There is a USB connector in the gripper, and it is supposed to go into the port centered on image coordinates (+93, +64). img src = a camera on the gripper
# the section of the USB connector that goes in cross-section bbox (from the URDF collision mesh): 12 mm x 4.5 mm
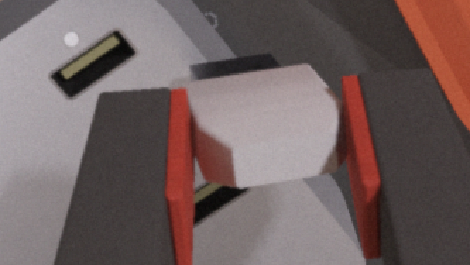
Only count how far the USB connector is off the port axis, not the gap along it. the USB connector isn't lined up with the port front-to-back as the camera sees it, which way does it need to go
forward, toward the camera
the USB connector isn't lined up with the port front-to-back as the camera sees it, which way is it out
back, away from the camera
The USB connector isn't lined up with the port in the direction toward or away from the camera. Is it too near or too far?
Too far
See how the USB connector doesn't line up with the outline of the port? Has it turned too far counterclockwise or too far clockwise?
clockwise
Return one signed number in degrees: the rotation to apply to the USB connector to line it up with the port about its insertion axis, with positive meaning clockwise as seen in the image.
-30
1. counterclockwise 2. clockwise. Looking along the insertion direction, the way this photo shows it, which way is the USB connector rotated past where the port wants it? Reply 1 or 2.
2
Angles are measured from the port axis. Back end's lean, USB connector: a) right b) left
a
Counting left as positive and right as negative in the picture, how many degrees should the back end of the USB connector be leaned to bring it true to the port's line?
6°
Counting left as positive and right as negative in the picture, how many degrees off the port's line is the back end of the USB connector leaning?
-6°
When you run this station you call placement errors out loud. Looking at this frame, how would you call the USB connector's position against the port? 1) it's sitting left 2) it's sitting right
2
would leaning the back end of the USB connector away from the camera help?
yes
